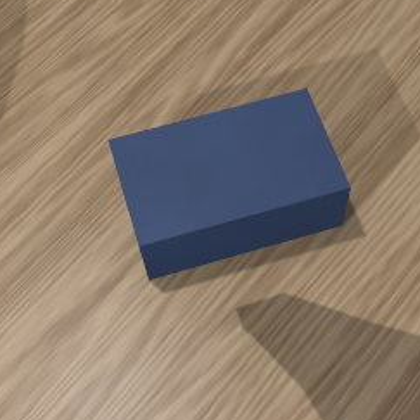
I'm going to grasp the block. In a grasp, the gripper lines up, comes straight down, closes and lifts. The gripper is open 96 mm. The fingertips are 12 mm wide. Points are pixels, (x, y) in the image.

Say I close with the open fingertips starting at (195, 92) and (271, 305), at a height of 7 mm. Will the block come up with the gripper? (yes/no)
yes
